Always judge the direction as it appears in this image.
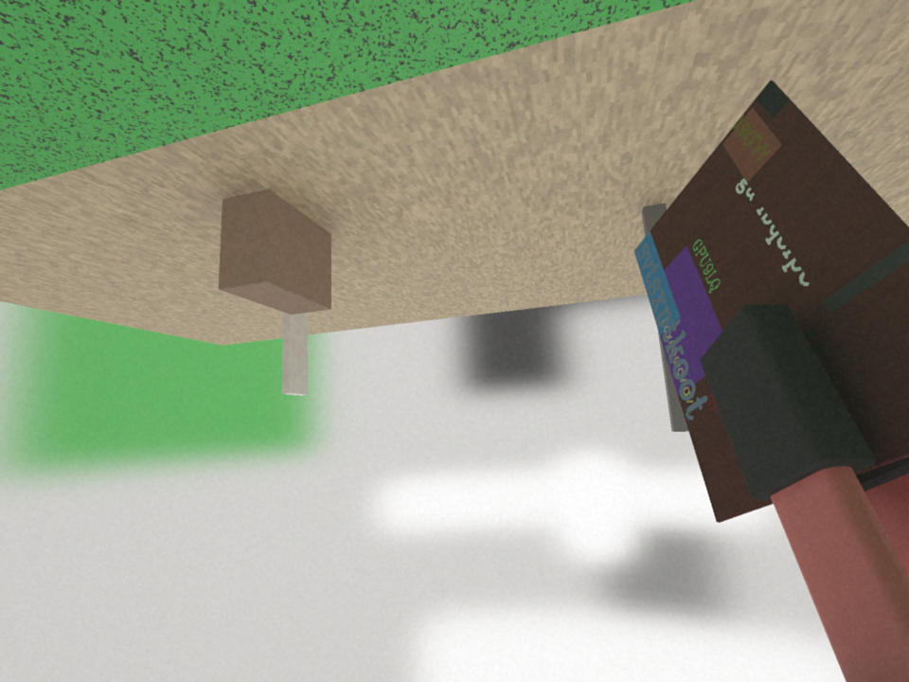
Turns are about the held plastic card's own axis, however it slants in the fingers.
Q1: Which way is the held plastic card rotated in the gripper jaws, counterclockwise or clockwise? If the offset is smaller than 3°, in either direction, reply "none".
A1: clockwise
